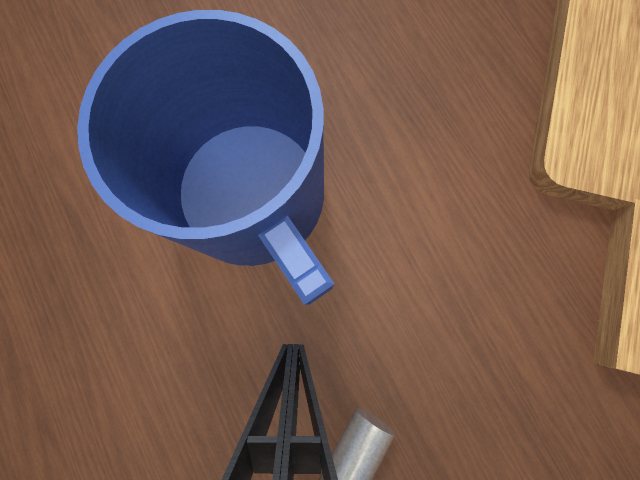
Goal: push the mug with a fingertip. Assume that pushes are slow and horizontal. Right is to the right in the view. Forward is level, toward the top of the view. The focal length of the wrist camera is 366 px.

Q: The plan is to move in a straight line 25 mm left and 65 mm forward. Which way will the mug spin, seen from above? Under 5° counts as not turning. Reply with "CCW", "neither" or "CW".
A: neither
